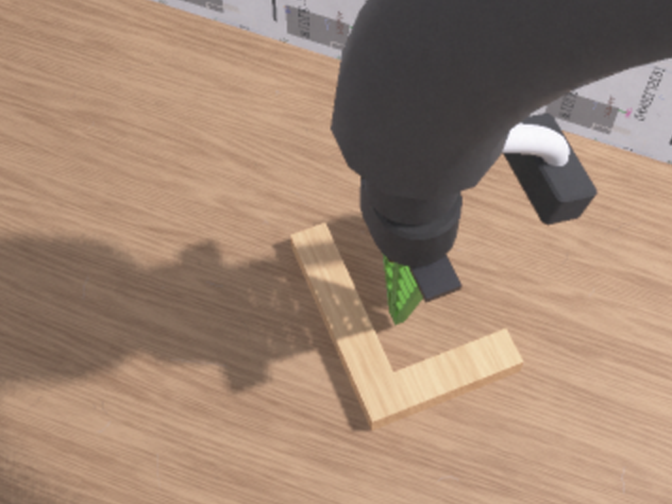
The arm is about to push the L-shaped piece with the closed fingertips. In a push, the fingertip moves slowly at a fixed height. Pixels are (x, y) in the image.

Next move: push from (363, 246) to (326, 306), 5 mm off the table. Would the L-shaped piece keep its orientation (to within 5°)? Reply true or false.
false
